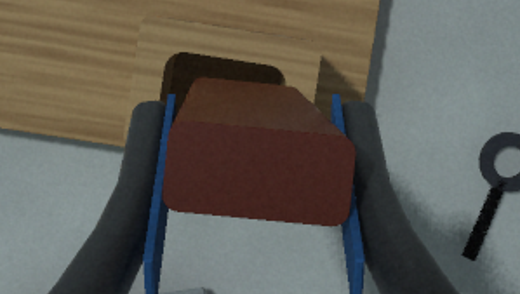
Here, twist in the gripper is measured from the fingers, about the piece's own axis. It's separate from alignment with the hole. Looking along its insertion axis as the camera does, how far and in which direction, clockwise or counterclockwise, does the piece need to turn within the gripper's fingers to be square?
It needs to turn 5.9° counterclockwise in the fingers.
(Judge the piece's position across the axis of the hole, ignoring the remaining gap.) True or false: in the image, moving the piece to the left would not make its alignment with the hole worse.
True
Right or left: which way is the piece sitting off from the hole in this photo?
right
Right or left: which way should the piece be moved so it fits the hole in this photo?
left
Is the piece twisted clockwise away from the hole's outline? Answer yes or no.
No
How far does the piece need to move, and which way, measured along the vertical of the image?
1.9 mm toward the top
